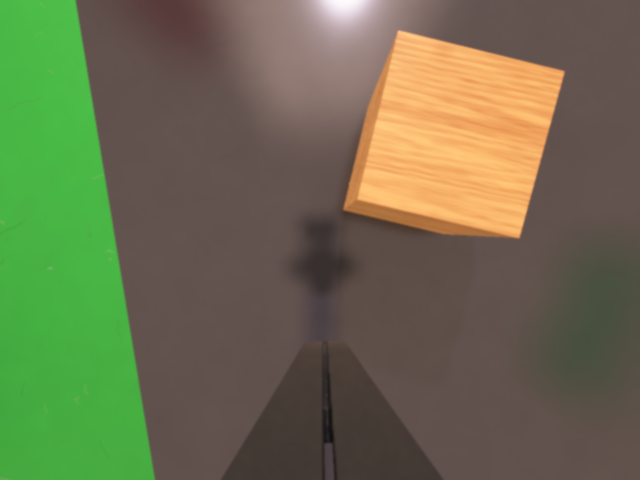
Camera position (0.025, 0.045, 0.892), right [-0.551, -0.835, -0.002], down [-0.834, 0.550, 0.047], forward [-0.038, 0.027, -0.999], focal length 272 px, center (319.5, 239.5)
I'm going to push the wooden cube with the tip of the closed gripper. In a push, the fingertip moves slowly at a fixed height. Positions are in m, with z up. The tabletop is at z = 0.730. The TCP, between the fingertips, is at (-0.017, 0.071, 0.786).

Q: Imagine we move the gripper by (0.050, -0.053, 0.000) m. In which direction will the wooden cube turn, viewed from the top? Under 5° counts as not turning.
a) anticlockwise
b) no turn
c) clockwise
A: c

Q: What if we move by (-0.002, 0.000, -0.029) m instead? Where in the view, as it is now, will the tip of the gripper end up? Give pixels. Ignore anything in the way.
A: (325, 328)

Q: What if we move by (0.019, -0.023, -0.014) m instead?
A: (344, 275)
